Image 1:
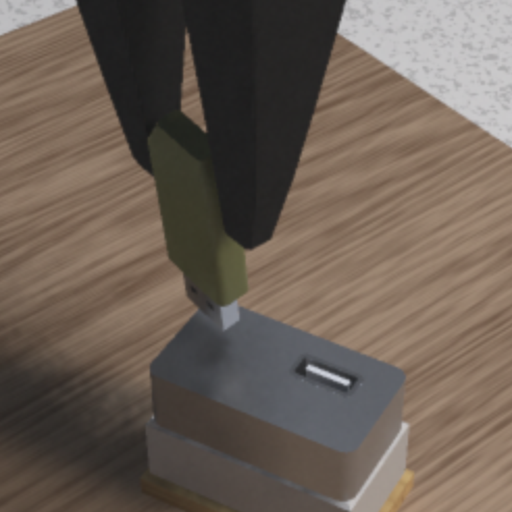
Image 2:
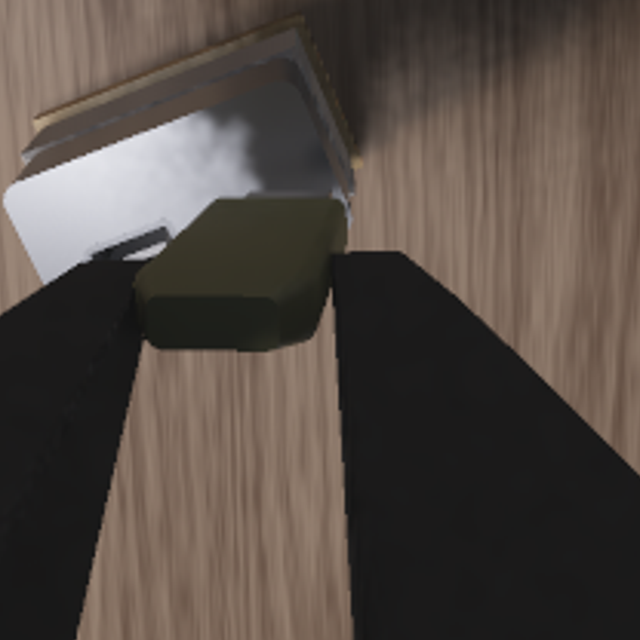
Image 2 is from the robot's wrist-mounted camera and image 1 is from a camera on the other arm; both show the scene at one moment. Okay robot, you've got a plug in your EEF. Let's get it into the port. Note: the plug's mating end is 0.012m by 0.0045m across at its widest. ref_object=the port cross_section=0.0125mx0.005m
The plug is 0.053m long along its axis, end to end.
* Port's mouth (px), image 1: (326, 375)
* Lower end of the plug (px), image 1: (213, 308)
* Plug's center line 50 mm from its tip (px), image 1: (190, 145)
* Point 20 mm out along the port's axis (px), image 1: (328, 303)
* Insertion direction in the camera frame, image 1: [-0.06, 0.71, 0.71]
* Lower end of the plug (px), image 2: (290, 206)
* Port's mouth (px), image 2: (134, 253)
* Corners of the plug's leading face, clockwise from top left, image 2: (248, 190), (332, 190), (333, 221), (249, 221)
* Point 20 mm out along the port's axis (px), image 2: (111, 314)
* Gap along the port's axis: 7.4 mm
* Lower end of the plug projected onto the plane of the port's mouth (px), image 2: (291, 188)
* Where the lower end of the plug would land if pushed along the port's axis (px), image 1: (214, 333)
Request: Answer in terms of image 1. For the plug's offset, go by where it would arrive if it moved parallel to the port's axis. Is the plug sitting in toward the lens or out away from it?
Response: out
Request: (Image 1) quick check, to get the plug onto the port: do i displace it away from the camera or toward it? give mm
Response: toward the camera, 12.2 mm
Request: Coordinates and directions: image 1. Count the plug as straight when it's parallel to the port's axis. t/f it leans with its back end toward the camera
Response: true
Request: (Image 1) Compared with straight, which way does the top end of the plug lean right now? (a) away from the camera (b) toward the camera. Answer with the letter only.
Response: b
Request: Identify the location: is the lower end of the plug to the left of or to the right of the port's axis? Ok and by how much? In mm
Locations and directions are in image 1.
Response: Left, 22.8 mm
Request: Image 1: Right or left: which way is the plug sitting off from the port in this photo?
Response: left
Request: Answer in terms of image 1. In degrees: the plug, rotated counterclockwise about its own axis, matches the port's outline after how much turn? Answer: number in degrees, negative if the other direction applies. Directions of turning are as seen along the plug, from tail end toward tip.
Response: 20.2
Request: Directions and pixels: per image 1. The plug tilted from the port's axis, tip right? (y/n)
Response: Yes
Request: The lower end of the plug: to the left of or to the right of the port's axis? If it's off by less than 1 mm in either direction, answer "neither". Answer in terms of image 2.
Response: Right
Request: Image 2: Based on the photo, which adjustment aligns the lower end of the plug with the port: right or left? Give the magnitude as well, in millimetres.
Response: Left, 20.8 mm
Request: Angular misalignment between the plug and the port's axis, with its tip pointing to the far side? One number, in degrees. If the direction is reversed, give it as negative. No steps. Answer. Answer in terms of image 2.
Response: 7.3
